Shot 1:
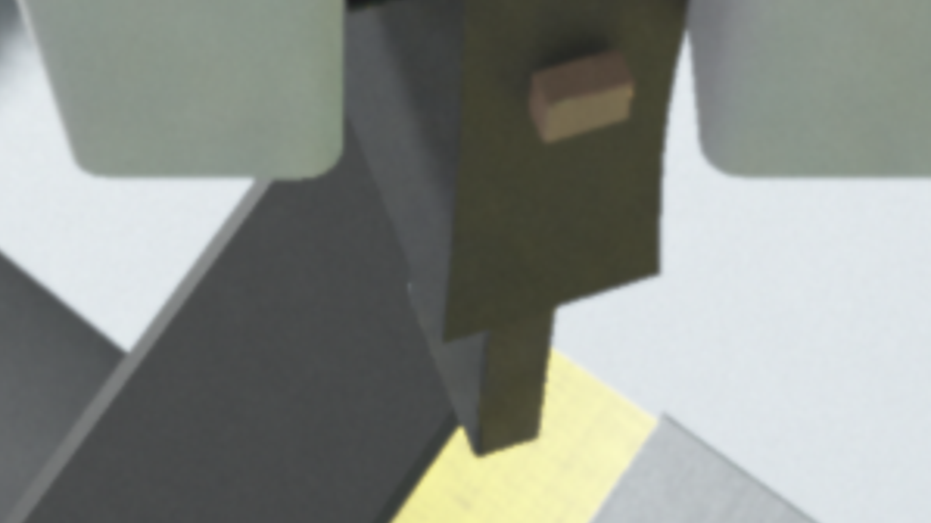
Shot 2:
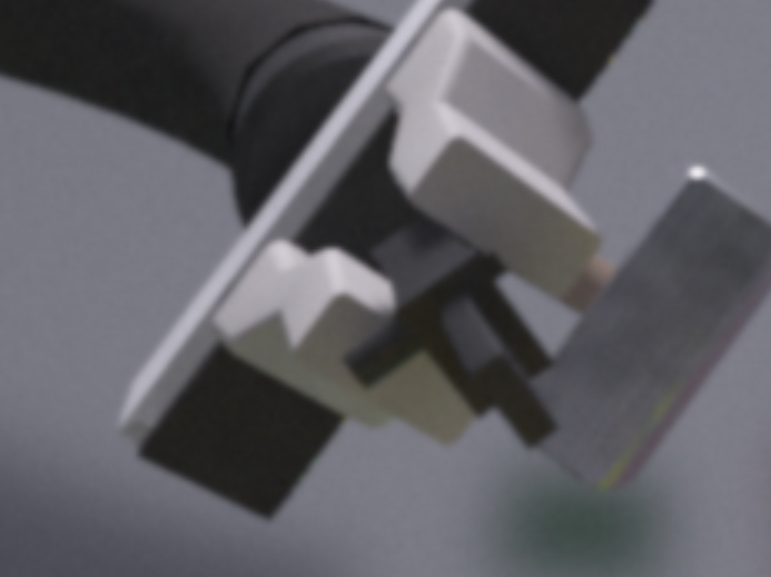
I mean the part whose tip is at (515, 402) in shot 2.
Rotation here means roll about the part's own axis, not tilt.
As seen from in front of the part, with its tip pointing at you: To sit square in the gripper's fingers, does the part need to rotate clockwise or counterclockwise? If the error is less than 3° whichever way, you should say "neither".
Counterclockwise
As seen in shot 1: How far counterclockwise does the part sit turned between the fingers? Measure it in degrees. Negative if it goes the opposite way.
+19
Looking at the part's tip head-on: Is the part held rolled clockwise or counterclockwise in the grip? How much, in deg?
Clockwise, 19°
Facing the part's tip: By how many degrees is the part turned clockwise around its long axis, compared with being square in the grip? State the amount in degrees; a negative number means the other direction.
+19
